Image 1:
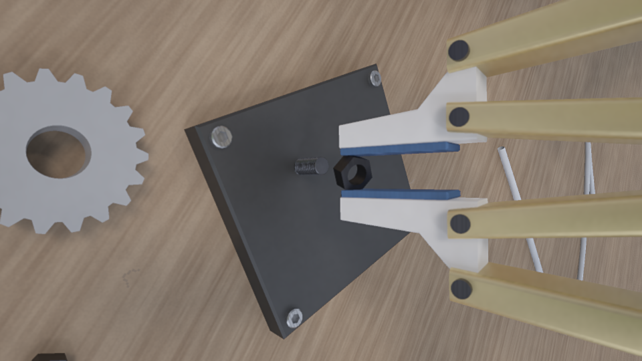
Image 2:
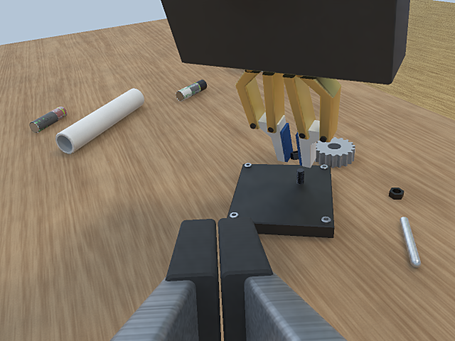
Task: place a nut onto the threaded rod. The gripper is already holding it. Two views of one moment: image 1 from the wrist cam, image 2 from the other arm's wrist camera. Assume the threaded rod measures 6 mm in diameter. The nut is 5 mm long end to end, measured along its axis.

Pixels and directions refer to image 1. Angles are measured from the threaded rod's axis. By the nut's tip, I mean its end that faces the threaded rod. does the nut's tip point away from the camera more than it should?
yes
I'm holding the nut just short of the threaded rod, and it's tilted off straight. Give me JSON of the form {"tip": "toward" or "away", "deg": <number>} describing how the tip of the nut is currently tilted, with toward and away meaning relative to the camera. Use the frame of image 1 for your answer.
{"tip": "away", "deg": 12}
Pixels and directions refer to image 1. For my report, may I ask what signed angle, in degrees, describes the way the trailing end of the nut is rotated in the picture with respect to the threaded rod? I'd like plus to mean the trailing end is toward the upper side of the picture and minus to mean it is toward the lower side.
-15°
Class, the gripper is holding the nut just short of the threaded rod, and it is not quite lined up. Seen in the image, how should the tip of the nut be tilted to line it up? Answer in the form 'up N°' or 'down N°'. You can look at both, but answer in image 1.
down 15°
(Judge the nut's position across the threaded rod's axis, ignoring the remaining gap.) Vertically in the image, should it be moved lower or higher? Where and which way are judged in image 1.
Higher
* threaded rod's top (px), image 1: (322, 165)
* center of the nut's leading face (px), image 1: (348, 170)
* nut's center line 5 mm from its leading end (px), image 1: (357, 174)
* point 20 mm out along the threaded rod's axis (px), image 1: (367, 163)
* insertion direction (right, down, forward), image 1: [-0.63, 0.00, 0.78]
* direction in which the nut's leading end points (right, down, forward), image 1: [-0.45, -0.27, 0.85]
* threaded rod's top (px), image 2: (300, 170)
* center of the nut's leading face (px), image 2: (297, 158)
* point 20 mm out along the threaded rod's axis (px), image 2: (300, 147)
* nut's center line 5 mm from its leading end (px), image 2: (296, 152)
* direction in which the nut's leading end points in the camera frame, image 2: [0.19, 0.96, 0.22]
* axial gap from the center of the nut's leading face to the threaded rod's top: 10.9 mm
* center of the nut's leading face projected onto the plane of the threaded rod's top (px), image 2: (297, 170)
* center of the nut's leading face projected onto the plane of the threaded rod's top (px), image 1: (324, 171)
